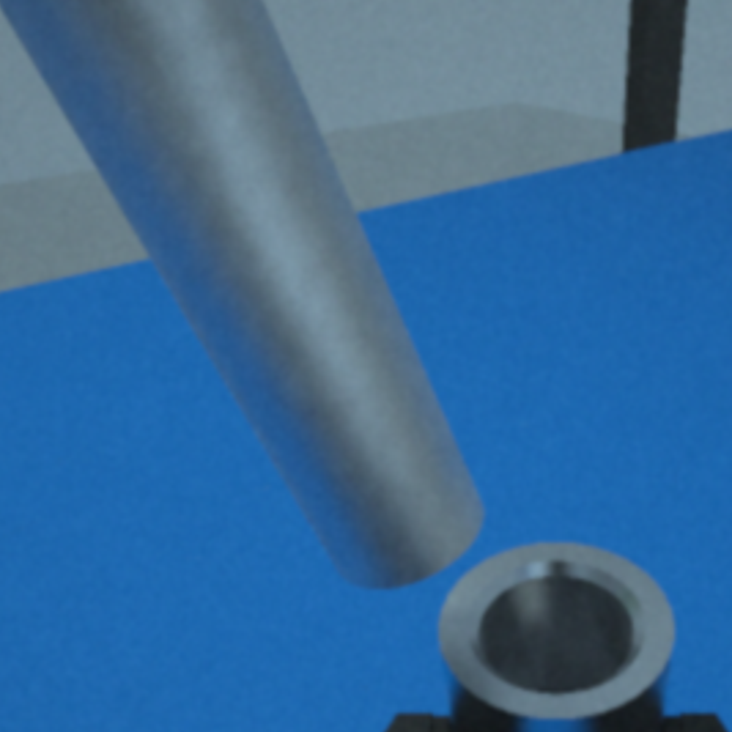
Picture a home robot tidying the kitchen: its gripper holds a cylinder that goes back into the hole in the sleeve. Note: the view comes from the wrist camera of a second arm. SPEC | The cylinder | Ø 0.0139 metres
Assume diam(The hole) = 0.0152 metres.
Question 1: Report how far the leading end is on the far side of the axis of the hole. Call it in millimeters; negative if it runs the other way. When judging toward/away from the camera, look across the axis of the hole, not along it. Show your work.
Leading end at (408, 533), hole at (556, 623)
Gap along the axis ≈ 11.6 mm
Pushed straight in, it lands at (422, 622)
Its miss has a component of 11.4 px away from the camera
Scale that way ≈ 7.71 px/mm
Offset = 11.4 / 7.71 = 1.5 mm
So: +1.5
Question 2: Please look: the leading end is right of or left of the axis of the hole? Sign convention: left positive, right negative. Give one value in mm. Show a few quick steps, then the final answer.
Leading end at (408, 533), hole at (556, 623)
Gap along the axis ≈ 11.6 mm
Pushed straight in, it lands at (422, 622)
Its miss has a component of 133.7 px left
Scale that way ≈ 10.4 px/mm
Offset = 133.7 / 10.4 = 12.9 mm
So: +12.9
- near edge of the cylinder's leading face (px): (406, 585)
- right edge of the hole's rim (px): (634, 618)
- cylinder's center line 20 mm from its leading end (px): (305, 332)
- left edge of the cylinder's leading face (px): (335, 555)
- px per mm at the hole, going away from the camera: 7.8
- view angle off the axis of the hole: 42°
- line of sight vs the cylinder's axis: 56°
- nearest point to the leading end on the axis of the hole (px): (556, 535)
